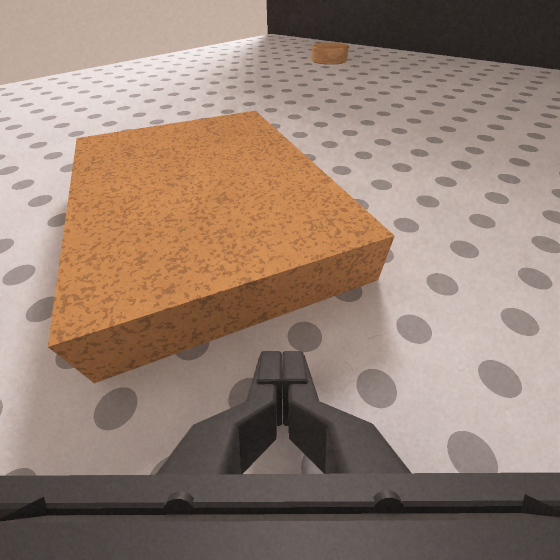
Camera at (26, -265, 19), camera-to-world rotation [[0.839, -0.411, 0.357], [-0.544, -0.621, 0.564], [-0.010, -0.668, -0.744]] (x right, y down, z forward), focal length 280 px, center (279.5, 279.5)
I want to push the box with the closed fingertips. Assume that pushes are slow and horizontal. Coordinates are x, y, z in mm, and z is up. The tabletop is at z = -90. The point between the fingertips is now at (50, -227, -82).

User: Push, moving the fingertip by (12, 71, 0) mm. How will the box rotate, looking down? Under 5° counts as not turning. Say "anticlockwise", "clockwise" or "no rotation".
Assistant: no rotation

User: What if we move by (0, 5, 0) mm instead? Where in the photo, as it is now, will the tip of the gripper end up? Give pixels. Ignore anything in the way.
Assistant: (275, 360)
